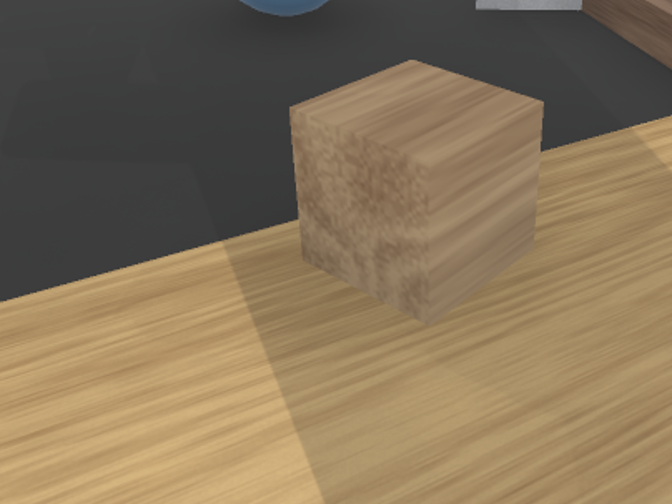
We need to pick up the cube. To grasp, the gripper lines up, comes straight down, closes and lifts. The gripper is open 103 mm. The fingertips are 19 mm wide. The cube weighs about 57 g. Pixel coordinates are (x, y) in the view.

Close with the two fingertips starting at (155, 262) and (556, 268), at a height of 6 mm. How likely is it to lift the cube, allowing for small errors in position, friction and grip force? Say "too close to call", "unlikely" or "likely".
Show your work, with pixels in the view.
Way in: clear.
The fingers overlap it by 39 mm from their tips.
They meet a corner or a slope.
That's too steep for friction to hold.
Answer: unlikely
